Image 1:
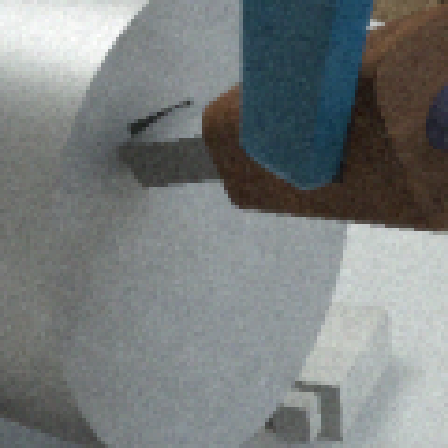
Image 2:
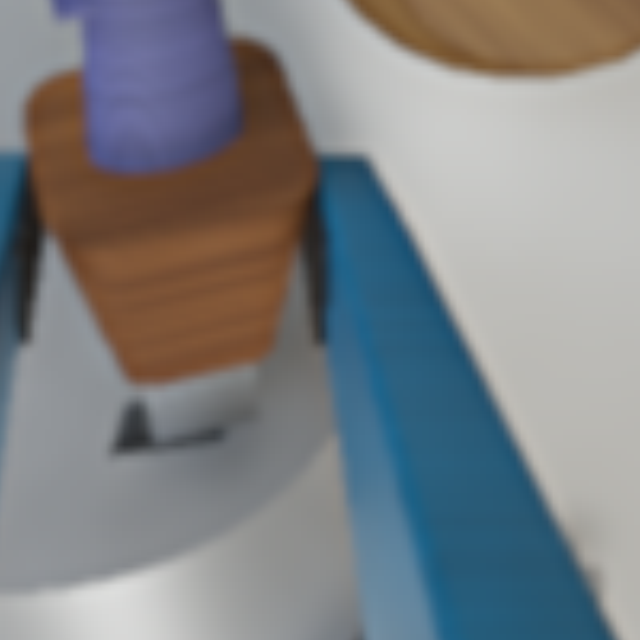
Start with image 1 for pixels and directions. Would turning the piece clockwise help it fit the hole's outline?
Yes.

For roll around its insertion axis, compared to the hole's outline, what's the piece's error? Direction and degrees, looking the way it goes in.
Counterclockwise 11°

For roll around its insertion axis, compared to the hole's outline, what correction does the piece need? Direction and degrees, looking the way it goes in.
Clockwise 11°

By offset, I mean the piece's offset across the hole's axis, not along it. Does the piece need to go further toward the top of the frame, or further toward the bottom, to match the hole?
Further toward the top

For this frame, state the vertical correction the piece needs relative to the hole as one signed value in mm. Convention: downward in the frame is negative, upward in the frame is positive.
+1.5 mm

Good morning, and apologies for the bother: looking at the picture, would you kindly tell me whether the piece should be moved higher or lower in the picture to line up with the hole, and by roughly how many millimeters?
Higher, by 1.5 mm

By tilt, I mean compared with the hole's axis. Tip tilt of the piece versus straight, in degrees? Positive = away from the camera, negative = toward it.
+12°

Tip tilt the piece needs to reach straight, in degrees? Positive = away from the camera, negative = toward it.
-12°

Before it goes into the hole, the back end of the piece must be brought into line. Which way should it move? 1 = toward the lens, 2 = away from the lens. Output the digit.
2

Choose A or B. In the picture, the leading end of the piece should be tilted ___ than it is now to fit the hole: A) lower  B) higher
B

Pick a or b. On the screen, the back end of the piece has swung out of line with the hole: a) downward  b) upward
b

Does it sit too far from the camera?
No.
